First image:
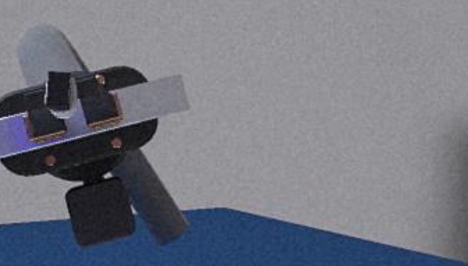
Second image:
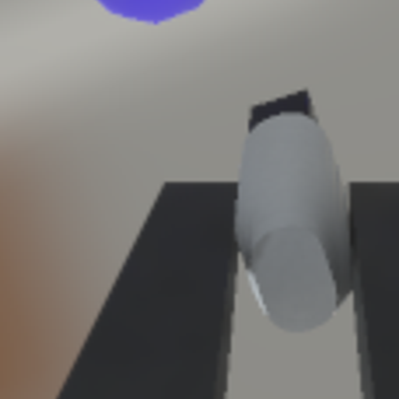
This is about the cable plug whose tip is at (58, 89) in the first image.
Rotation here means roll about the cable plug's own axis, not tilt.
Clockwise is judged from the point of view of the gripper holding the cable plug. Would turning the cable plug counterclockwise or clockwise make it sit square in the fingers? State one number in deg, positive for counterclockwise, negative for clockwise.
-18
